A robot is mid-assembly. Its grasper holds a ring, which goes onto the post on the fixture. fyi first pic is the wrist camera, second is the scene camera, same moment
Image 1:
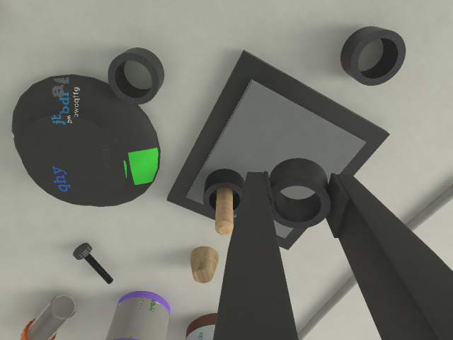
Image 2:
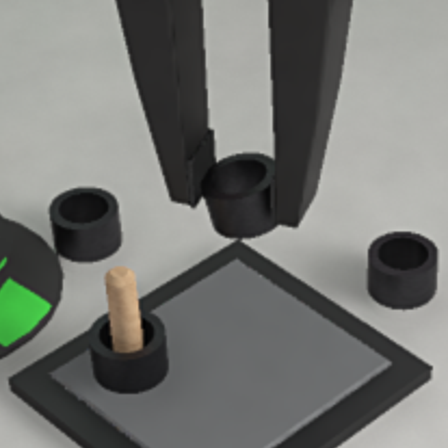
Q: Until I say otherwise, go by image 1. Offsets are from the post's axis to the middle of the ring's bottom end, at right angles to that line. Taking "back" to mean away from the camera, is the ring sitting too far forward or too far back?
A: too far forward
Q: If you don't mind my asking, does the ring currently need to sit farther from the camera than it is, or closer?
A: farther
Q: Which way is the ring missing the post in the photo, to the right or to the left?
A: It's missing it to the right.
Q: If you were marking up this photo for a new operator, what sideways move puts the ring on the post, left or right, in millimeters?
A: Left, 35 mm
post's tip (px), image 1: (224, 230)
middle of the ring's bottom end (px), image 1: (297, 182)
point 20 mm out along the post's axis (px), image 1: (223, 262)
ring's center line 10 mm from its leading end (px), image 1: (297, 197)
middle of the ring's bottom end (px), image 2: (250, 215)
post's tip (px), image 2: (119, 271)
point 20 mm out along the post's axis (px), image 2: (112, 217)
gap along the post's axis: 5 mm
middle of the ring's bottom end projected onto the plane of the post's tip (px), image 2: (251, 228)
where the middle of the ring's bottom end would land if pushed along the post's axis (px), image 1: (295, 176)
